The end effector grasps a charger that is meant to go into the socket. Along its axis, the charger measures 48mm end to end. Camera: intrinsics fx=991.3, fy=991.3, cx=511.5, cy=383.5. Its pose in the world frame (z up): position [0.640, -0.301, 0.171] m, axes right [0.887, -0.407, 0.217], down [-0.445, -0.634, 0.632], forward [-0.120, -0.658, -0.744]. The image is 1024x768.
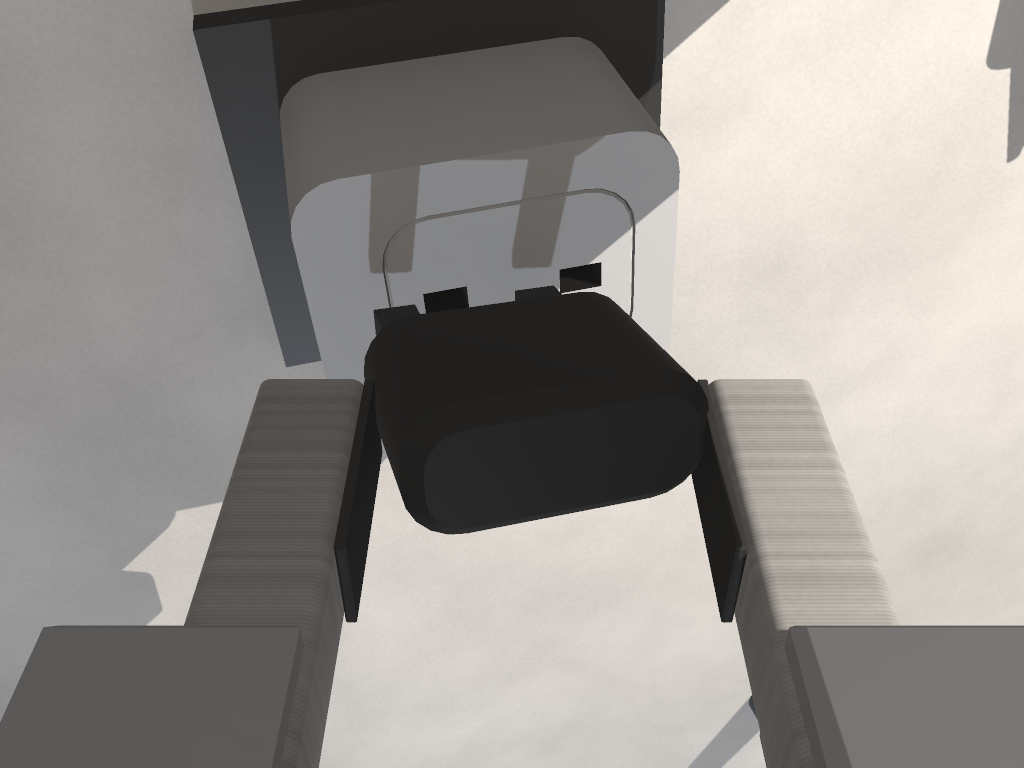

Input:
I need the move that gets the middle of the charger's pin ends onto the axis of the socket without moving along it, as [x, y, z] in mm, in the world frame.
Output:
[7.5, -4.8, 0.0]
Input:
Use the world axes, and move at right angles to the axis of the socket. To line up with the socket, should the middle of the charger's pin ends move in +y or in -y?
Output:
-y
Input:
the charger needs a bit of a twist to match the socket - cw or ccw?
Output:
ccw
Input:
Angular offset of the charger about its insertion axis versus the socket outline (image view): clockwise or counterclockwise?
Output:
clockwise
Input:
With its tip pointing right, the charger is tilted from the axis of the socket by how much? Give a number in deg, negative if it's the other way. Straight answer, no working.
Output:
-7
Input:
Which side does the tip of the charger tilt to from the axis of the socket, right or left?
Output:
left
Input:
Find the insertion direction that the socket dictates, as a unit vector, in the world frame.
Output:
[0.00, 0.00, -1.00]
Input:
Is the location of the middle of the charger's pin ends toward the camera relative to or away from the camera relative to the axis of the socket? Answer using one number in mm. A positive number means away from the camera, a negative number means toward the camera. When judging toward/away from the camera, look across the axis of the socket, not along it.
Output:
-3.5
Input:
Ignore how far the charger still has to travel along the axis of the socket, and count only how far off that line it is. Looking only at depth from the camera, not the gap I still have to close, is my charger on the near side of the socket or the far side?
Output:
It's on the near side.
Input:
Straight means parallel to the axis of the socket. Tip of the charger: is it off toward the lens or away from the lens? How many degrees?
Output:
Away from the lens, 12°
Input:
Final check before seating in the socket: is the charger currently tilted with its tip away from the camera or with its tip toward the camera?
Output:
It is tilted with its tip 12° away from the camera.
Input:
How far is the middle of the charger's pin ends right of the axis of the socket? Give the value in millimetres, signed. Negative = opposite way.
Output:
-8.2
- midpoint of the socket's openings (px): [514, 289]
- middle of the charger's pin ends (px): [465, 308]
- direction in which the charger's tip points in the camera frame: [-0.28, -0.43, 0.86]
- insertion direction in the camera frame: [-0.22, -0.63, 0.74]
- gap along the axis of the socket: 4.9 mm
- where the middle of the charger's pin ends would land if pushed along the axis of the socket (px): [459, 290]
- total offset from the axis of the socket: 8.9 mm
